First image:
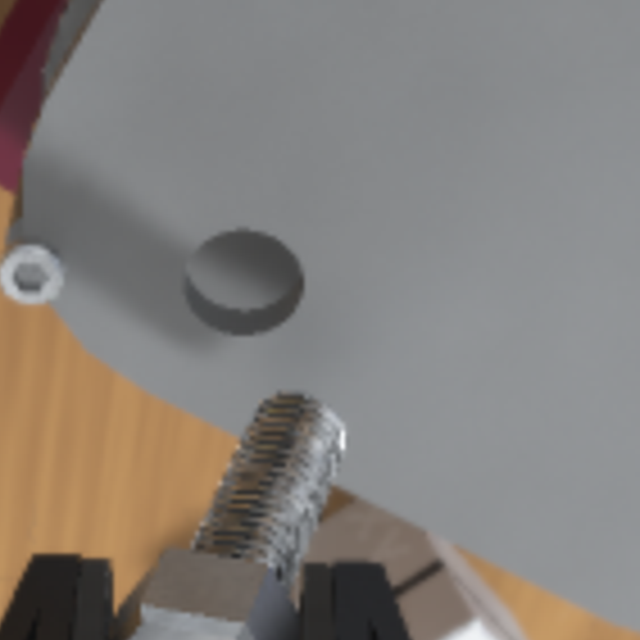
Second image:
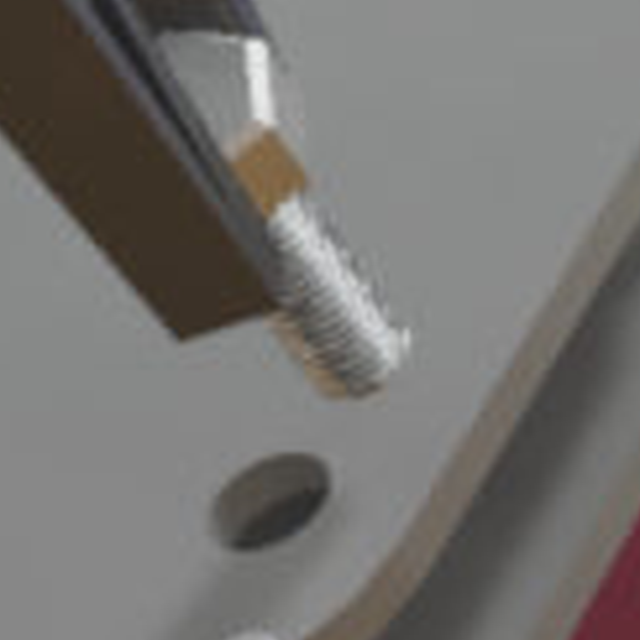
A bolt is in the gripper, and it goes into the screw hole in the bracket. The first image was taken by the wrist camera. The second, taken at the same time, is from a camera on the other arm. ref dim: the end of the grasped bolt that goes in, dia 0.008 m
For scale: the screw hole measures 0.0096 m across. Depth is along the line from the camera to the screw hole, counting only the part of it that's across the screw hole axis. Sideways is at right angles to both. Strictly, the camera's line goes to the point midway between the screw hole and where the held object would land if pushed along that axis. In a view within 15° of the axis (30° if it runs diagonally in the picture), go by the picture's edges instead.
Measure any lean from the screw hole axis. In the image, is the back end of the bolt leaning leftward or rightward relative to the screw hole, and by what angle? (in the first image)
Leftward, 14°

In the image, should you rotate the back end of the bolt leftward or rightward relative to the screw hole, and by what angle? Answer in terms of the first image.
Rightward, 14°

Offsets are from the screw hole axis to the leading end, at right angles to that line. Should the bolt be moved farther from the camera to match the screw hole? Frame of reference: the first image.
No

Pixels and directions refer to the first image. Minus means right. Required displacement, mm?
4.5 mm

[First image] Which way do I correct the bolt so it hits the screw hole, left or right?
left
